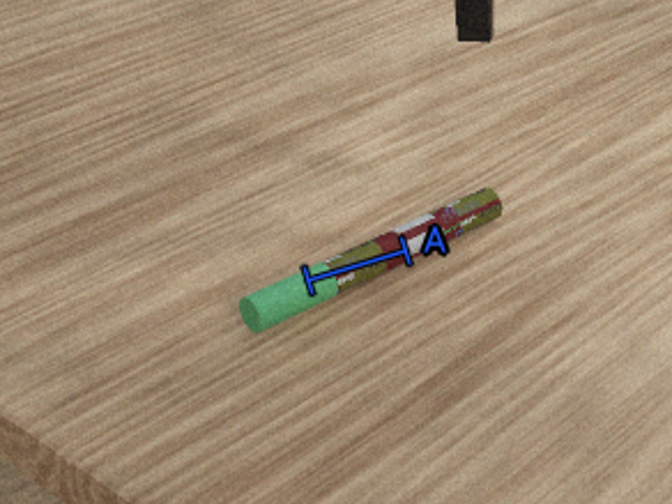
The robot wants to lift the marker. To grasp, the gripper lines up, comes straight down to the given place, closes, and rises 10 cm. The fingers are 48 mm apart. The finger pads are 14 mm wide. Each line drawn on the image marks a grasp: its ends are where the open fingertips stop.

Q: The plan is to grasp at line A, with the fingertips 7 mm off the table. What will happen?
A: A finger hits the marker on the way in.
